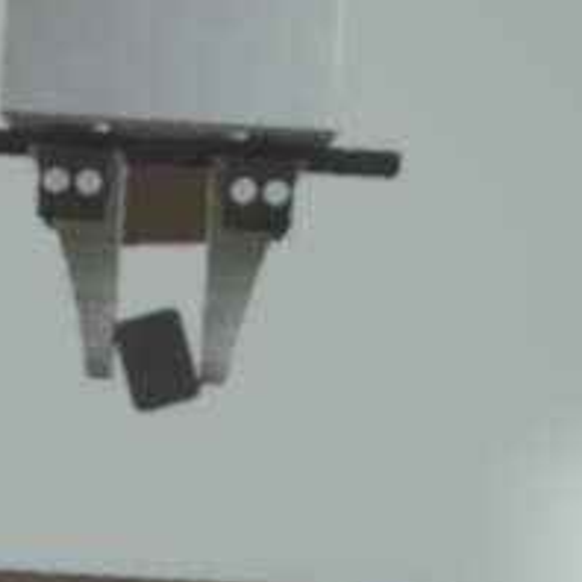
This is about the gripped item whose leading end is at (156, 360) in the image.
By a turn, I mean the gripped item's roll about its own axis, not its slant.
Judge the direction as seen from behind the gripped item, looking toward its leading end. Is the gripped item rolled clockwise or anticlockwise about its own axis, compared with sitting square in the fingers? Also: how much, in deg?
clockwise, 19 degrees
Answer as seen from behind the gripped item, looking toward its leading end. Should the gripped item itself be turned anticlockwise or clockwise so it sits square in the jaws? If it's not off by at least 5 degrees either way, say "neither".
anticlockwise
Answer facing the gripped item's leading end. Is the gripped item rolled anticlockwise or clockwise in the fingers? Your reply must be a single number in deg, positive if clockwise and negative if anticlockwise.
-19
